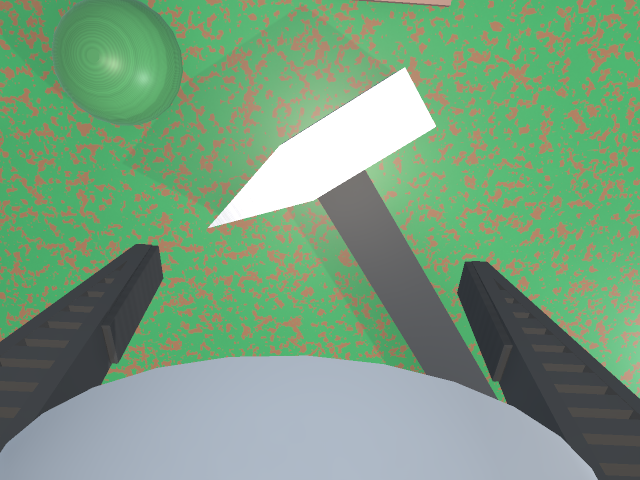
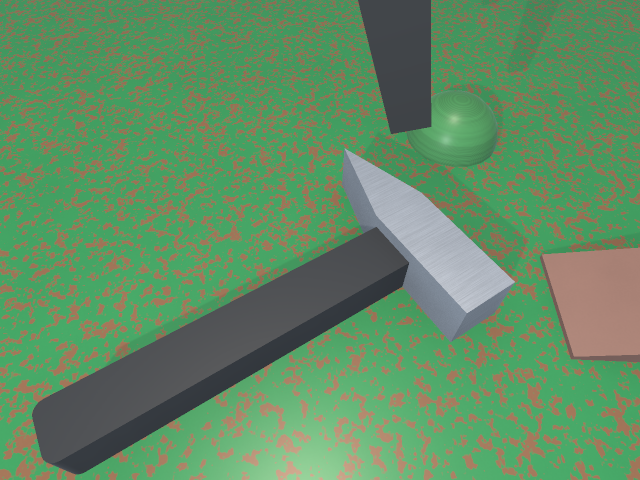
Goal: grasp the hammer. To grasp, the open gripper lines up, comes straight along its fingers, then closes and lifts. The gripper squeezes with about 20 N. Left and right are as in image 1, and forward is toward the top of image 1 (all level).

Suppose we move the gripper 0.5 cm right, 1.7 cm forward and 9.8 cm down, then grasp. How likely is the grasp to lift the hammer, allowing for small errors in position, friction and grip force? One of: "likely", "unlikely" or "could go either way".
could go either way
